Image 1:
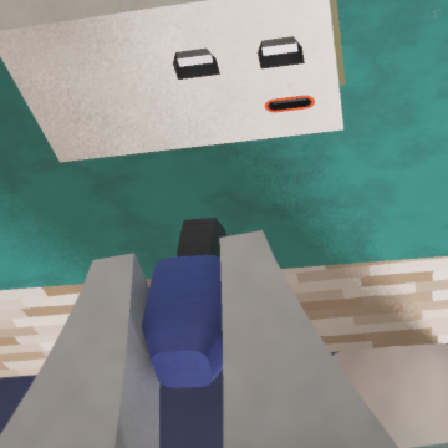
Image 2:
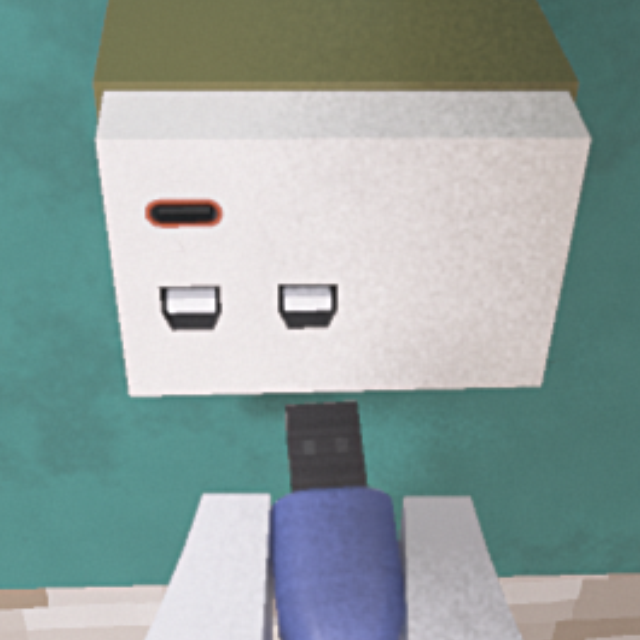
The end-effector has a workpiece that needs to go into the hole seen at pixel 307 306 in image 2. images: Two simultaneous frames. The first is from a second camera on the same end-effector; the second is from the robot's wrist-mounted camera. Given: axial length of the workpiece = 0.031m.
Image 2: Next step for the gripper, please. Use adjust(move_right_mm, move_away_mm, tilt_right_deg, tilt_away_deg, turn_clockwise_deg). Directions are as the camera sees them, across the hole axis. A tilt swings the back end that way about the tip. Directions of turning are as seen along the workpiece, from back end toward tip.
adjust(-0.3, 7.9, 0, -18, 1)
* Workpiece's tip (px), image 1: [203, 233]
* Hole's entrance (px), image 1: [195, 63]
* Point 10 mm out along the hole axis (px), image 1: [194, 105]
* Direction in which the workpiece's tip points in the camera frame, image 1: [0.12, -0.63, 0.76]
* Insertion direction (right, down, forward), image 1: [0.02, -0.83, 0.55]
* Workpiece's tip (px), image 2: [320, 418]
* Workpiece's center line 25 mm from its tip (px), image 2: [341, 626]
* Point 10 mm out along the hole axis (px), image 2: [312, 351]
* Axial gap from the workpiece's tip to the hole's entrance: 32.6 mm
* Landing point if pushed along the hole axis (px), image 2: [305, 258]
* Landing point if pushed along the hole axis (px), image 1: [205, 90]
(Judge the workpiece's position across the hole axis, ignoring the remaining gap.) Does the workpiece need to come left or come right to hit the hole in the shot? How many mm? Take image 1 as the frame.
Left, 2.1 mm
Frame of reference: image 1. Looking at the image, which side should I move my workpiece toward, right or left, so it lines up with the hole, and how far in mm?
Left, 2.1 mm
